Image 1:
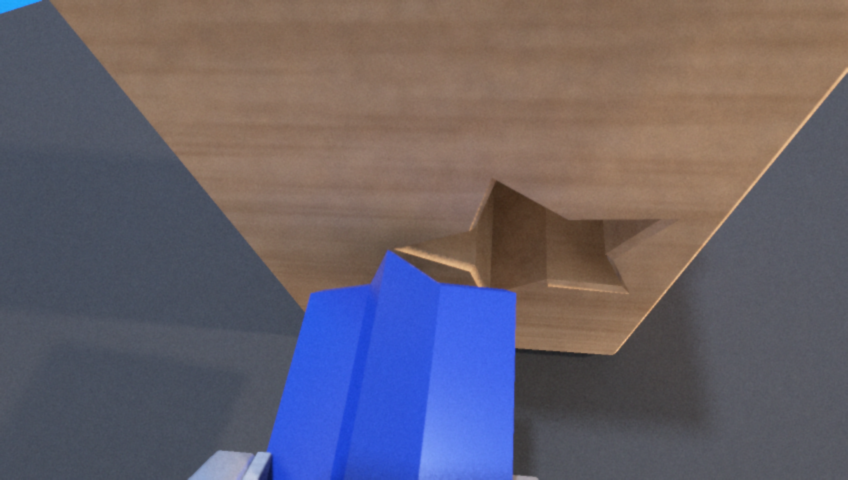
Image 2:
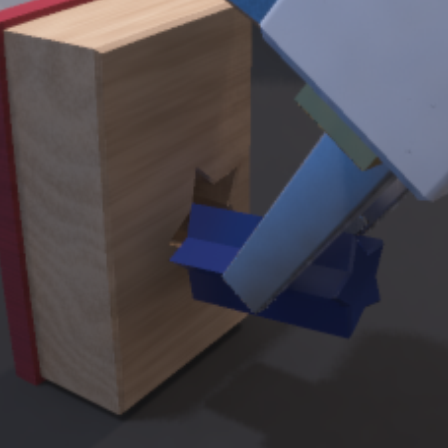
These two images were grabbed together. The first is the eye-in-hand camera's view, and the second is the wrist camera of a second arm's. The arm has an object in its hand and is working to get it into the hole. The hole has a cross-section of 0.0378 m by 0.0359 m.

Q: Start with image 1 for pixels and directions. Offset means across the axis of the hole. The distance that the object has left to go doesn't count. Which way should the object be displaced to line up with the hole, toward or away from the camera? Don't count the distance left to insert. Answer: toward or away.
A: toward
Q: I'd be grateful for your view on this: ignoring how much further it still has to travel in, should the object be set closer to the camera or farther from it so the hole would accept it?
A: closer
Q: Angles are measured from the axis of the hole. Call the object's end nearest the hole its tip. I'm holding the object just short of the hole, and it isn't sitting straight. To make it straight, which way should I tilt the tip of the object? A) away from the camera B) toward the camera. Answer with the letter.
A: B
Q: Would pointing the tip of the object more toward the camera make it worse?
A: No
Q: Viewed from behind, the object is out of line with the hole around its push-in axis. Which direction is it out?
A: Clockwise
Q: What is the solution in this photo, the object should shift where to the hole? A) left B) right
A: B
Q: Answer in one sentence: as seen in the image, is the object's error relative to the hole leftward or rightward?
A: Its error is leftward.
